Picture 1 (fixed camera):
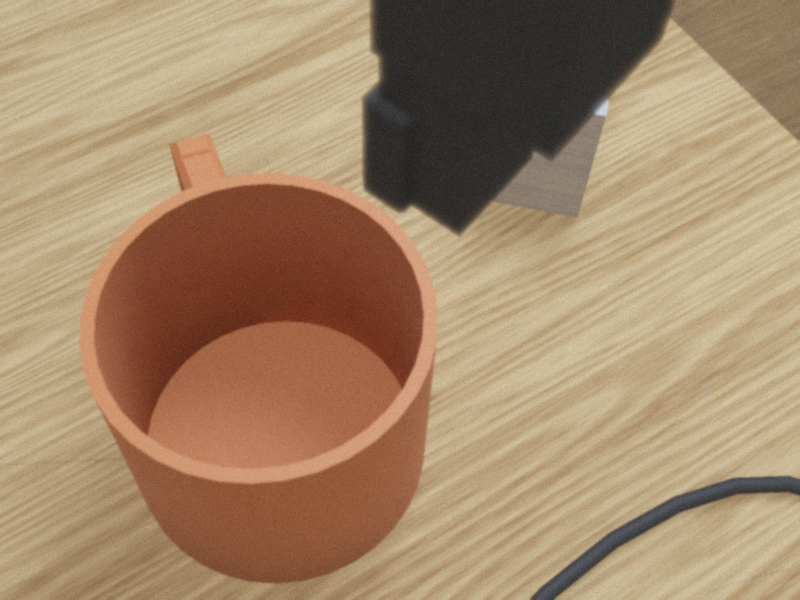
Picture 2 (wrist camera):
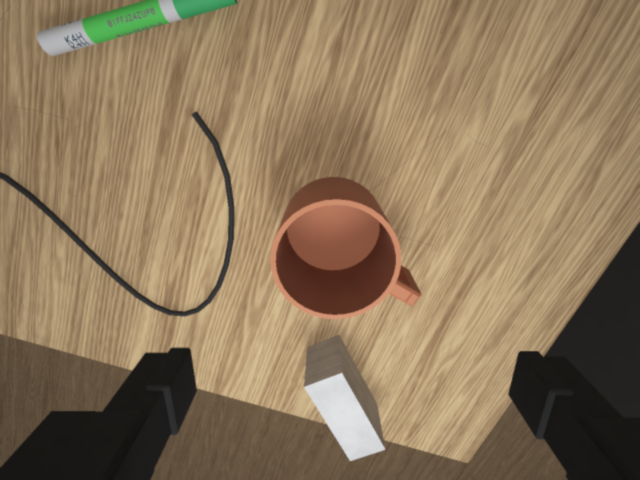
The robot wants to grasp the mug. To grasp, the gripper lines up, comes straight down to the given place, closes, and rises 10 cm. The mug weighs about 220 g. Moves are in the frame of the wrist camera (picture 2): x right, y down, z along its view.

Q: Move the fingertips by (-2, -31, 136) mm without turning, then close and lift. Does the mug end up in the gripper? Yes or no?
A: Yes

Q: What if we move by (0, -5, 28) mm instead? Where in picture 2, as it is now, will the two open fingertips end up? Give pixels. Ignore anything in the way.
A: (218, 333) and (475, 336)

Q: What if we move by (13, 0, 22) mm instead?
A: (245, 349) and (513, 351)

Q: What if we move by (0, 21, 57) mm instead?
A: (234, 370) and (449, 372)

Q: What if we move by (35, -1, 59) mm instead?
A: (305, 325) and (517, 327)

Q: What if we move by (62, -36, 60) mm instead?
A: (357, 255) and (569, 256)

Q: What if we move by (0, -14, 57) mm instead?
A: (235, 299) and (449, 301)

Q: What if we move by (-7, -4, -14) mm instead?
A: (152, 374) and (513, 378)

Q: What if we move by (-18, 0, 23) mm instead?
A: (170, 348) and (435, 351)
